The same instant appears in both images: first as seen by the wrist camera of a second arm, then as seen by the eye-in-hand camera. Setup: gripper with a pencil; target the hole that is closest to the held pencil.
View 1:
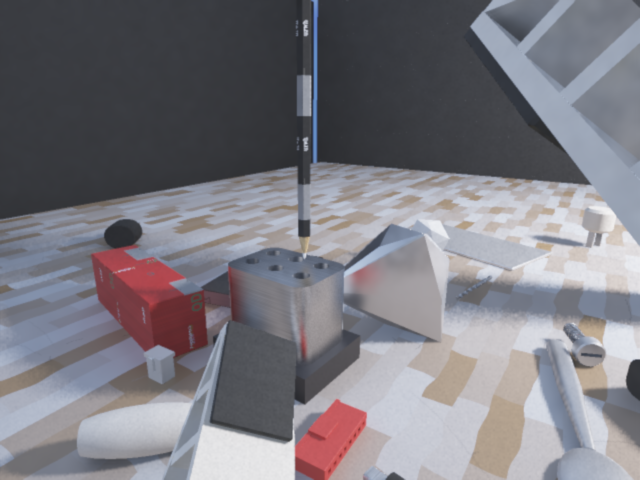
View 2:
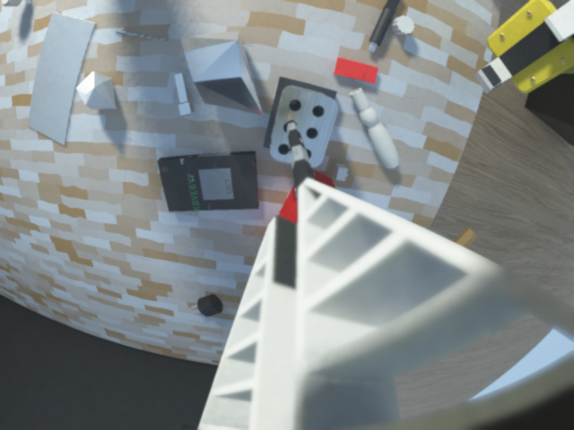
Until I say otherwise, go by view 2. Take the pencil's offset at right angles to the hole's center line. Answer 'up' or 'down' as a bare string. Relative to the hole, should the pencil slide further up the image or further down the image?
down
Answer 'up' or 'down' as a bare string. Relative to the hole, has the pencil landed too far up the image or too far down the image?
up
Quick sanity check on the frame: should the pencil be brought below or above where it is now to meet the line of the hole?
Below
